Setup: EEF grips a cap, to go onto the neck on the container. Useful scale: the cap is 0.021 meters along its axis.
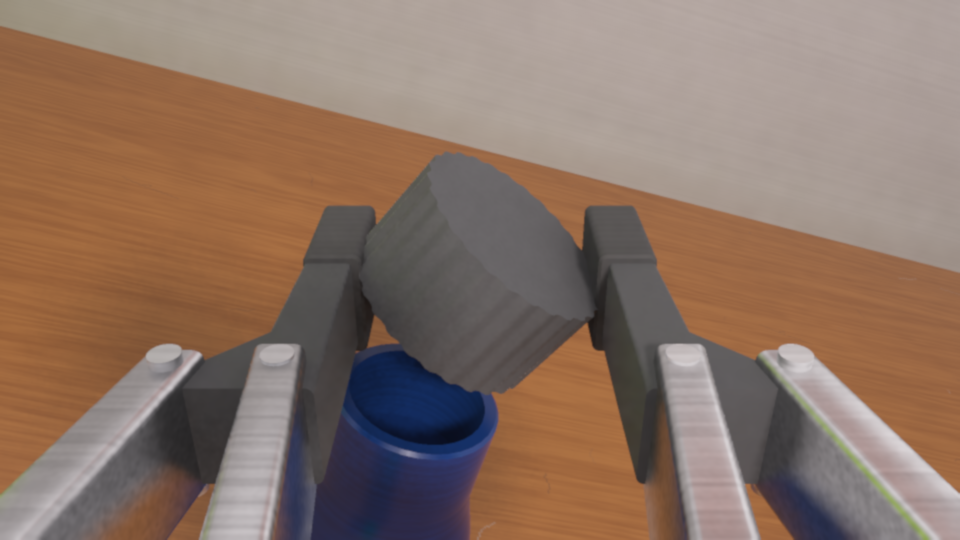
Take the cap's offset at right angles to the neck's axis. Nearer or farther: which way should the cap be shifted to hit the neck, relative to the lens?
Nearer
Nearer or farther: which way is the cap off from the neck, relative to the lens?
Farther
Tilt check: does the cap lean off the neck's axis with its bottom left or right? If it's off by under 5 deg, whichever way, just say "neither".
left
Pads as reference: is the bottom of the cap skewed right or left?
left
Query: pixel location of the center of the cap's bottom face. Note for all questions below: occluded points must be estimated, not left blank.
[444, 307]
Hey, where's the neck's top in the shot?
[418, 394]
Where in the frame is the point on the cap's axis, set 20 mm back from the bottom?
[513, 236]
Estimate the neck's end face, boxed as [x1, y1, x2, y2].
[337, 343, 495, 454]
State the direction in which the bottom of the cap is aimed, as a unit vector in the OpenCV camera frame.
[-0.63, 0.64, 0.44]
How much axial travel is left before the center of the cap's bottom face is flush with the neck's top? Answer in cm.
1.77 cm
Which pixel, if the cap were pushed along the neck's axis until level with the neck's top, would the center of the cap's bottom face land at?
[421, 379]
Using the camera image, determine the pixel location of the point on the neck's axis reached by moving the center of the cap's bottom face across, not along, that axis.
[441, 321]
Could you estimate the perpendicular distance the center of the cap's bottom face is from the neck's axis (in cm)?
0.48 cm
